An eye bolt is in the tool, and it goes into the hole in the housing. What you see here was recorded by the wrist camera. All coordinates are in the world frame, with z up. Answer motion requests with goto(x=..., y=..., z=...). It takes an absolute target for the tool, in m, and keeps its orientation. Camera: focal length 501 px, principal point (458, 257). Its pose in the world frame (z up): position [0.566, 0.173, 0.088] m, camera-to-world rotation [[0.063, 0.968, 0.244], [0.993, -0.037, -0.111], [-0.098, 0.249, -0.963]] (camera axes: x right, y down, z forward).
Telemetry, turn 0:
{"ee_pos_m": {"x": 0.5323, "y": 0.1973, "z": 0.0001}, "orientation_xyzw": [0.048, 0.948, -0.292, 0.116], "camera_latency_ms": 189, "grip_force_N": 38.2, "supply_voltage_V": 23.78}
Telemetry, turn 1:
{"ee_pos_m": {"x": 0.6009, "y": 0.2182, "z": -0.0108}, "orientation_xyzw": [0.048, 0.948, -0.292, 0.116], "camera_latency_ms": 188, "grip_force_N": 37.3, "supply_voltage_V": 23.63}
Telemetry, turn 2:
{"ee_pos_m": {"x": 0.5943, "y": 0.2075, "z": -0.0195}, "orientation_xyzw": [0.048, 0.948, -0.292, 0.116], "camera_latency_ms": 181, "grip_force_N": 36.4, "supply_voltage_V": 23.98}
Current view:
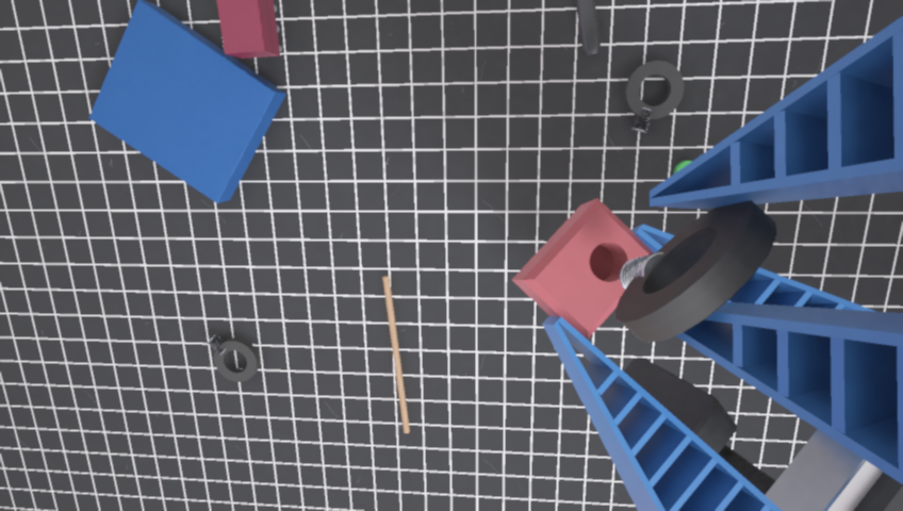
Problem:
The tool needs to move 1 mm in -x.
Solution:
goto(x=0.5933, y=0.2075, z=-0.0195)
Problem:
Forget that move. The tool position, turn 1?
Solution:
{"x": 0.6009, "y": 0.2182, "z": -0.0108}
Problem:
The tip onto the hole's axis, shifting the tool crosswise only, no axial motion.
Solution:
goto(x=0.5900, y=0.2052, z=-0.0202)
